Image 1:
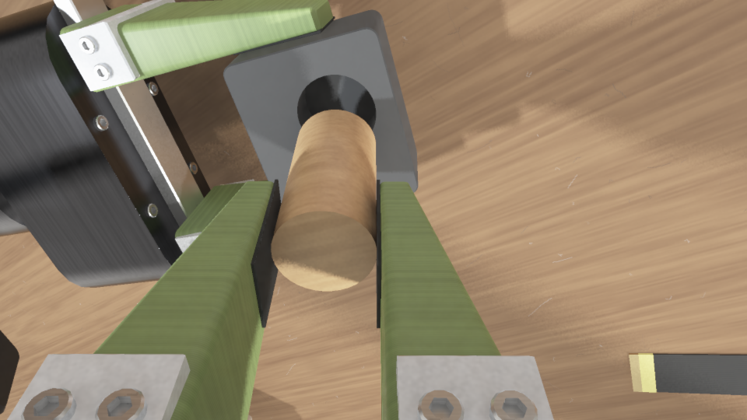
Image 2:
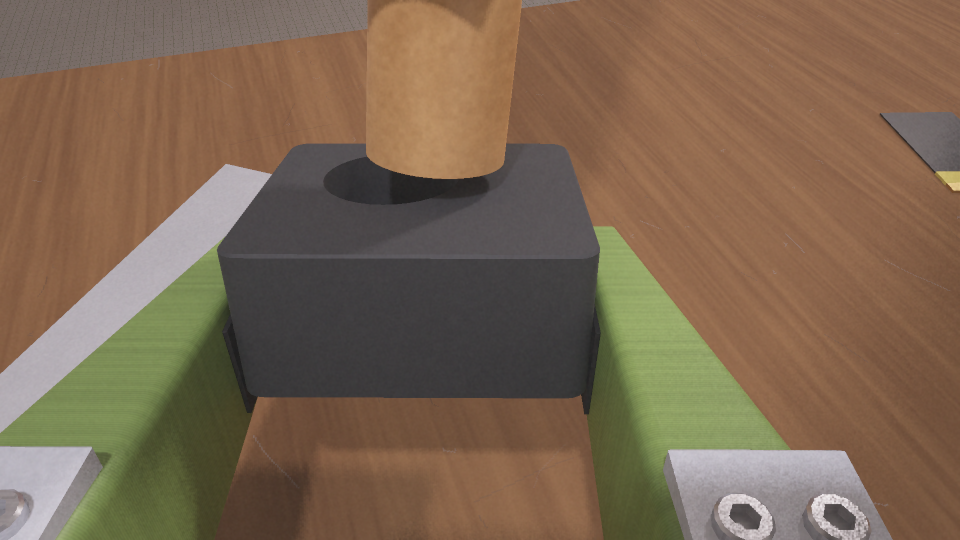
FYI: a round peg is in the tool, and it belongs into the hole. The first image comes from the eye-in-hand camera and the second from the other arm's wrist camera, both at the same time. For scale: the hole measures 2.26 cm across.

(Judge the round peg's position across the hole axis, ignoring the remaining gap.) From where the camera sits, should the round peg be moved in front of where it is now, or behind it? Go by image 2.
behind
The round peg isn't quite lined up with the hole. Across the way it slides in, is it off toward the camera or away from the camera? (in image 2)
toward
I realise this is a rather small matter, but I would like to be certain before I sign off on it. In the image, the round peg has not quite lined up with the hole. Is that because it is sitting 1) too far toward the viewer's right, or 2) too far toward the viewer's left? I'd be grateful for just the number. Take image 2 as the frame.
1
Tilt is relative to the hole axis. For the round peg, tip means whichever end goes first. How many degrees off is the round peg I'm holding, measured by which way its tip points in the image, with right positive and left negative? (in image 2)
-5.3°
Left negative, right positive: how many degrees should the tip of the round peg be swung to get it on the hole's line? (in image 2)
5.3°
